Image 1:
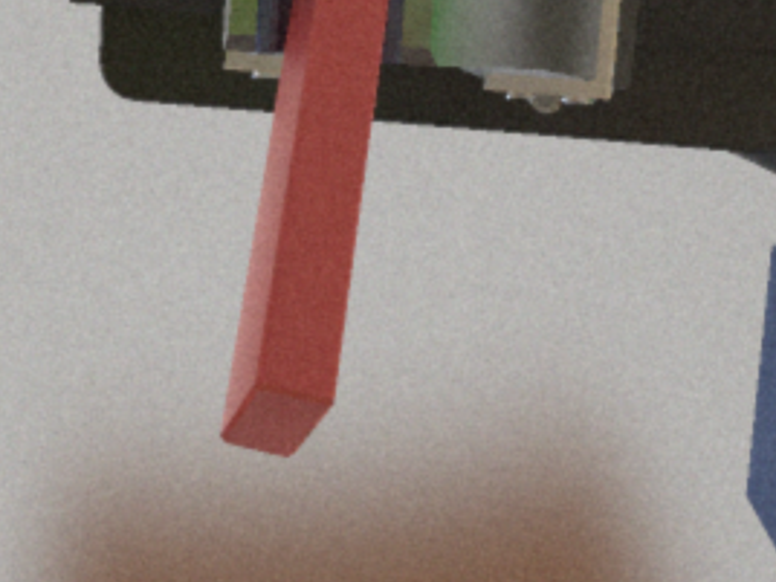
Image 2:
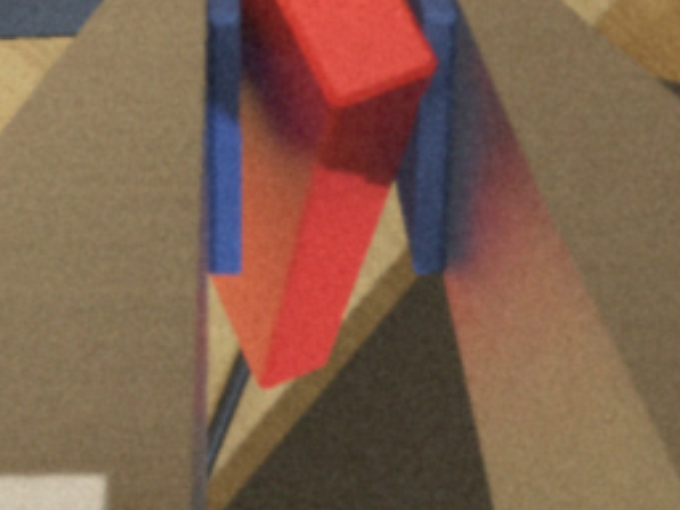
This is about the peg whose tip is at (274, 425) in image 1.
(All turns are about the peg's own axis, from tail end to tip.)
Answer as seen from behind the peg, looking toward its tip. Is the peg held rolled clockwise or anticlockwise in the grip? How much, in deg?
Anticlockwise, 23°

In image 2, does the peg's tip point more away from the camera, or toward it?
Away
